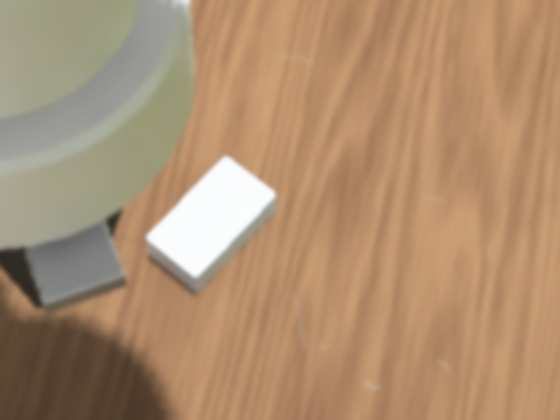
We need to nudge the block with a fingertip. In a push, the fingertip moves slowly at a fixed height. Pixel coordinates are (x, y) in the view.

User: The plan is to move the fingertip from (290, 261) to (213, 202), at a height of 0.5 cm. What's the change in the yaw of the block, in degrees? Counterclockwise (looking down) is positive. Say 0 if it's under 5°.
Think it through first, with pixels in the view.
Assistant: In the view, it goes mostly left.
The center of mass is at (211, 224).
The push's line passes above the center of mass.
Pushing left, above the center of mass, turns it counterclockwise.
Answer: 45
